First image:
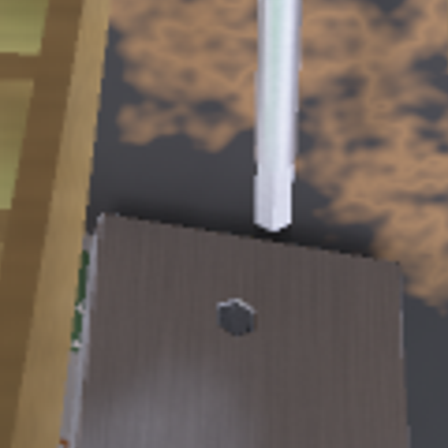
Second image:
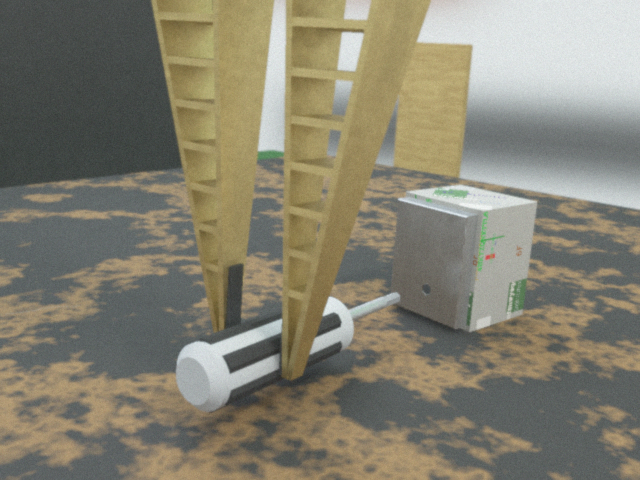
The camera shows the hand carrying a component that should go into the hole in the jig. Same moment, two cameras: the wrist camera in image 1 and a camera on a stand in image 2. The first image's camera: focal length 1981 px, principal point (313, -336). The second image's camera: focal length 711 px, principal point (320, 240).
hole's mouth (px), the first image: (236, 317)
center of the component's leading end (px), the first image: (273, 216)
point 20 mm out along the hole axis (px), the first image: (278, 202)
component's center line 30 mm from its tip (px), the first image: (279, 22)
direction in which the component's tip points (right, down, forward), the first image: [-0.03, 0.81, 0.58]
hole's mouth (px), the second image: (426, 289)
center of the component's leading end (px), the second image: (396, 297)
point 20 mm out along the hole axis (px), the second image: (392, 298)
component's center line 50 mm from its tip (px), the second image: (319, 328)
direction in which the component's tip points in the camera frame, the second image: [0.61, -0.15, 0.78]
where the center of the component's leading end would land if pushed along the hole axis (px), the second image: (426, 289)
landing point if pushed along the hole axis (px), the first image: (236, 317)

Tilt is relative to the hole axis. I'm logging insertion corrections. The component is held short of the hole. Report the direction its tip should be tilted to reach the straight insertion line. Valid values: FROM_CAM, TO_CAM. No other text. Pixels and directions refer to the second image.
TO_CAM

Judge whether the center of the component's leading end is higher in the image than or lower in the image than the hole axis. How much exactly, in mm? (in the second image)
0.0 mm

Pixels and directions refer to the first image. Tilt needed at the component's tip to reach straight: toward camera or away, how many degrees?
Toward, 5°

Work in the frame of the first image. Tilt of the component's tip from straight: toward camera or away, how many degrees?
Away, 5°
